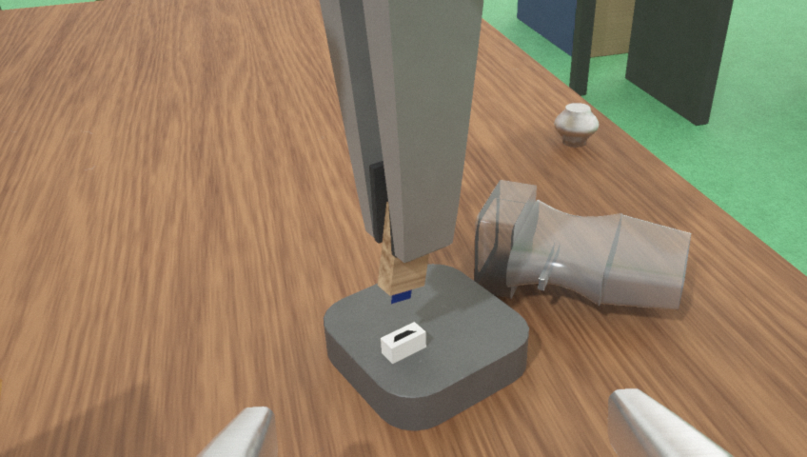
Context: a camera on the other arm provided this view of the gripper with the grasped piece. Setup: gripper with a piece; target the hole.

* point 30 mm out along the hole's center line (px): (398, 250)
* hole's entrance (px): (403, 335)

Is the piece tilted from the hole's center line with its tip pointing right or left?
left
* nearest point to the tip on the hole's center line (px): (401, 304)

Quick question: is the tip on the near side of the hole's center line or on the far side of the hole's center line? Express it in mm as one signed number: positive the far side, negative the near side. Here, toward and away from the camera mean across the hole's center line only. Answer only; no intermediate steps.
2.1

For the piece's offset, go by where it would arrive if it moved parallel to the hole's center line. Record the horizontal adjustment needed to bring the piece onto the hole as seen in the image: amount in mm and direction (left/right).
0.6 mm right
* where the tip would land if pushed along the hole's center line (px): (400, 330)

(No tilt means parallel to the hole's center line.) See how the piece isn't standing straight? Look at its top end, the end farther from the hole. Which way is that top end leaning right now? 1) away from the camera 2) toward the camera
1
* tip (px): (399, 300)
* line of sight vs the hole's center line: 50 degrees
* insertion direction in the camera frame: [0.04, 0.84, 0.54]
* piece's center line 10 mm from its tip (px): (403, 270)
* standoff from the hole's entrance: 11.5 mm
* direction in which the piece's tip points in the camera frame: [-0.11, 0.88, 0.46]
